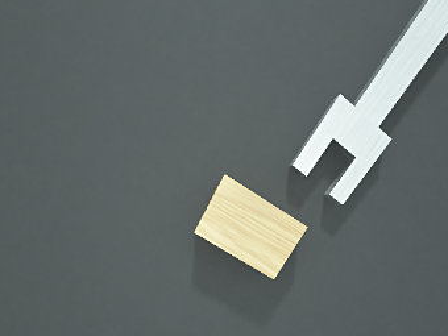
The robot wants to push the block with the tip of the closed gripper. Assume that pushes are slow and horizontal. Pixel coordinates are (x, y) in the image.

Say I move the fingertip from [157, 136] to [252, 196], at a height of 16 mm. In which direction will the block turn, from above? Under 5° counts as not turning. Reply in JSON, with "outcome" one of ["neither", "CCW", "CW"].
{"outcome": "CW"}
